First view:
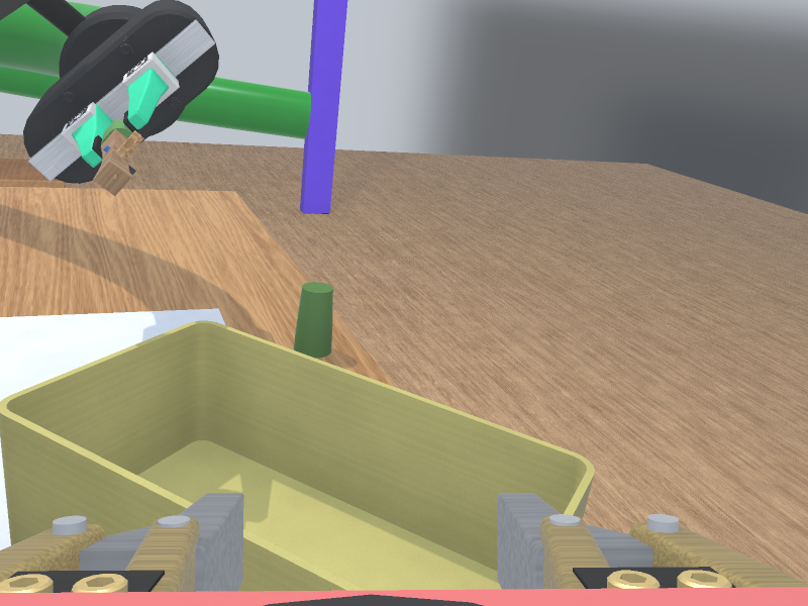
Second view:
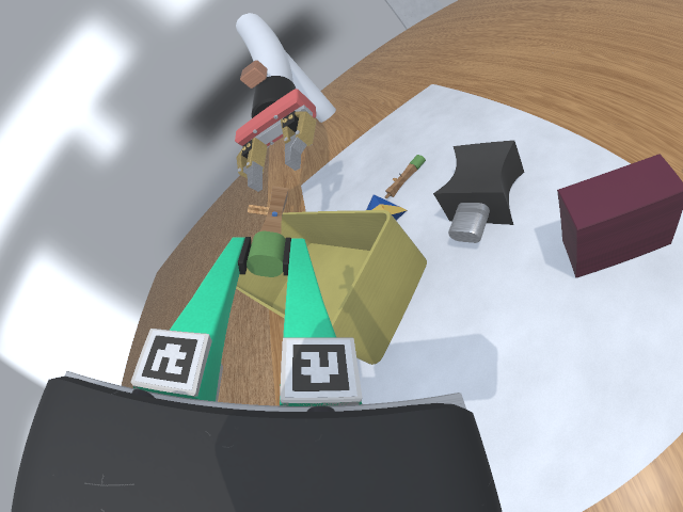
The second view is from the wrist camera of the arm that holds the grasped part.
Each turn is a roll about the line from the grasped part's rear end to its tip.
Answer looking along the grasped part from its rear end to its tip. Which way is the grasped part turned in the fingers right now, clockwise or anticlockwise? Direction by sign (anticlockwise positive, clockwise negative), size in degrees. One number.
-8
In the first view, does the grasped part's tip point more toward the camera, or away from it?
Toward
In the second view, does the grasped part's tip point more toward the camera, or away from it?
Away
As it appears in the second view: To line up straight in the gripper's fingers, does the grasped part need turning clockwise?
No
